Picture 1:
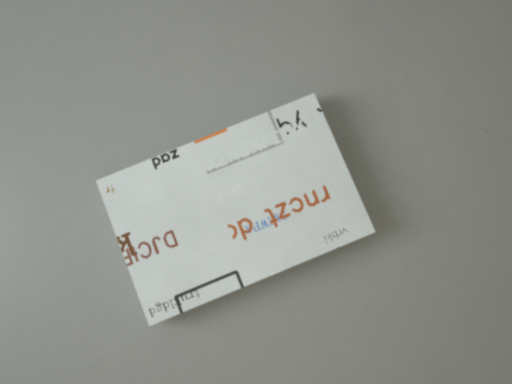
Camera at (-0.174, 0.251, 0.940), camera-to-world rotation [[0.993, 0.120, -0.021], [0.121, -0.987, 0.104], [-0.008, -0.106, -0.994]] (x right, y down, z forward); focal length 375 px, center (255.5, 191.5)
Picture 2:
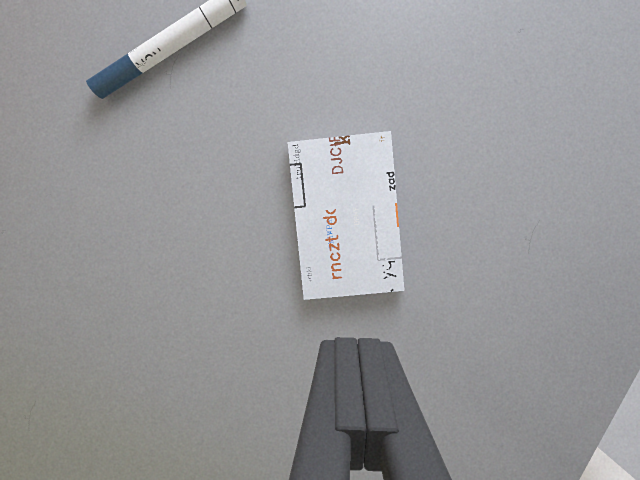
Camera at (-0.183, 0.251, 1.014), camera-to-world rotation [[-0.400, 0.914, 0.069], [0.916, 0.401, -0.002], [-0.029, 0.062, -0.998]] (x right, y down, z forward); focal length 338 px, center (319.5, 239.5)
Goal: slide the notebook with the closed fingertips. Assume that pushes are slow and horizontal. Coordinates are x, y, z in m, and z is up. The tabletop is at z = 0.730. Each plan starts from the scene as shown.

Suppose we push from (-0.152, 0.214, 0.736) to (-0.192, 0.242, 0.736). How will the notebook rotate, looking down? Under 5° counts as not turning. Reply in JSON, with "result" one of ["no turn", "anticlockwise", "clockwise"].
{"result": "clockwise"}

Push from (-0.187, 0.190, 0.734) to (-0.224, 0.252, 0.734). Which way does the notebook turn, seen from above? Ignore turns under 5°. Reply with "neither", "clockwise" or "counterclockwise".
clockwise

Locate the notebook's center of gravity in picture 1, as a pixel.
(234, 206)
